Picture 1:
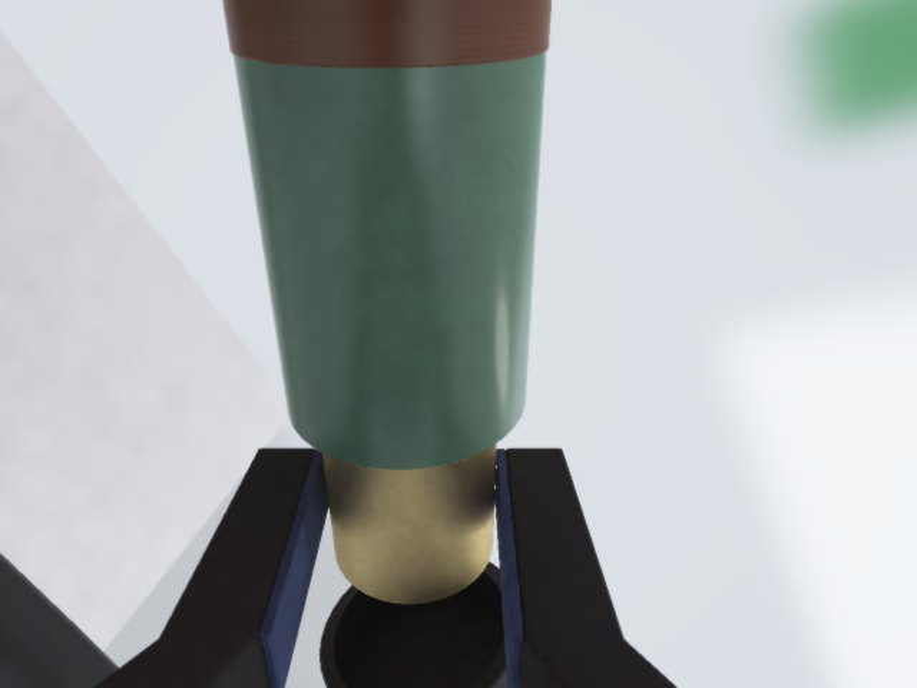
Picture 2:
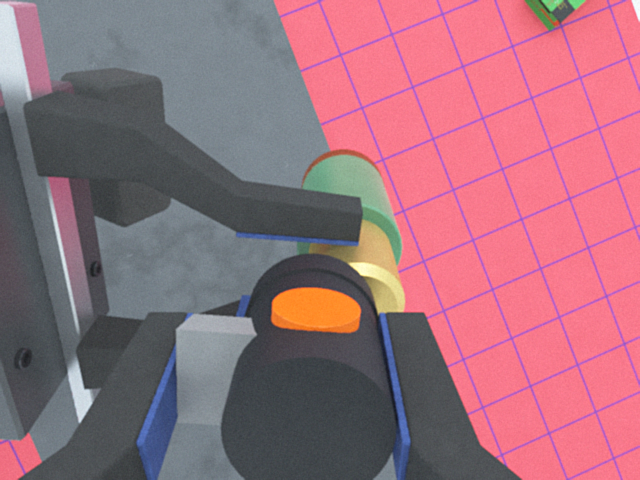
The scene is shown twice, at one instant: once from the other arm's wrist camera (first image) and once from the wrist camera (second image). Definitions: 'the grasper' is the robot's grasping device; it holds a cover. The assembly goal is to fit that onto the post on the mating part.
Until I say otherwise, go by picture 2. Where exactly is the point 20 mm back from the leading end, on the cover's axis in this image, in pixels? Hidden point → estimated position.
[310, 361]
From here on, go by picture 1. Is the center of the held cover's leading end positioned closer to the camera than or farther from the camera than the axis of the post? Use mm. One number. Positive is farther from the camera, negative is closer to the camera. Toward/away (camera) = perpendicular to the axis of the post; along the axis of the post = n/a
-10.5
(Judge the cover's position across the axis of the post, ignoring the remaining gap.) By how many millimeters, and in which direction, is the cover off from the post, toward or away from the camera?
10.5 mm toward the camera
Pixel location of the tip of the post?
[414, 548]
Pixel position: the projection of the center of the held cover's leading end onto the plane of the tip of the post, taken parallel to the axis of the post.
[418, 606]
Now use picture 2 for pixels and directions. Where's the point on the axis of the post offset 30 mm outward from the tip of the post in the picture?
[367, 411]
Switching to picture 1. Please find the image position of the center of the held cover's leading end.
[419, 624]
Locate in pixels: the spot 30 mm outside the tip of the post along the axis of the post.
[420, 673]
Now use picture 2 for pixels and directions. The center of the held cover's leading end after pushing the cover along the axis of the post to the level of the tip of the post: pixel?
[312, 302]
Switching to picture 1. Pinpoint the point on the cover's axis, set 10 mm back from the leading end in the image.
[434, 669]
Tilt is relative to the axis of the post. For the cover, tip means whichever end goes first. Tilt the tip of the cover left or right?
Right
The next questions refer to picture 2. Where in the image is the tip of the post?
[356, 309]
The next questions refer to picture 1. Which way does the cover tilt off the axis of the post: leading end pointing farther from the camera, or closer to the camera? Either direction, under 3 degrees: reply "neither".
neither
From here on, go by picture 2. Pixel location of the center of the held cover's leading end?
[312, 312]
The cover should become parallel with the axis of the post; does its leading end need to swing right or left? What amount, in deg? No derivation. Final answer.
1 degree right
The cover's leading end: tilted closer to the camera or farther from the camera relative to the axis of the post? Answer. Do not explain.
Farther
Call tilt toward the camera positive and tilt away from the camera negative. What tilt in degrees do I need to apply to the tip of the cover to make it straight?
+11°
